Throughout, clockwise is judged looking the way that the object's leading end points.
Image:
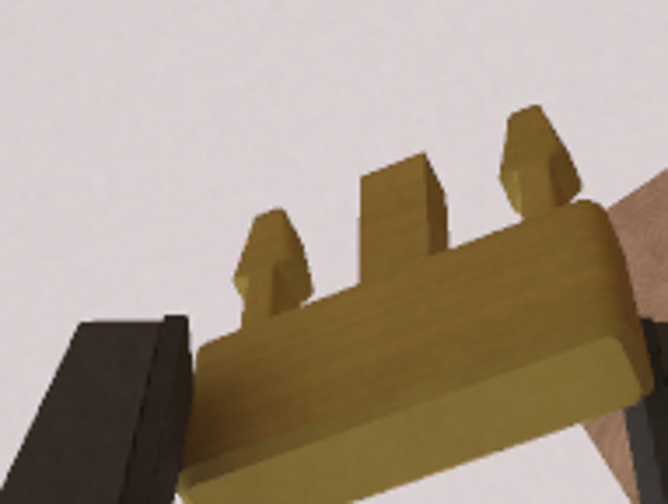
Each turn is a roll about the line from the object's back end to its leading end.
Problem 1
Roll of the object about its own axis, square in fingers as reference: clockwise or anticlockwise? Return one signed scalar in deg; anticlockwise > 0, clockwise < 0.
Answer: 24.1
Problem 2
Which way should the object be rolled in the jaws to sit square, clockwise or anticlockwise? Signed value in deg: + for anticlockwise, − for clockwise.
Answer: -24.1
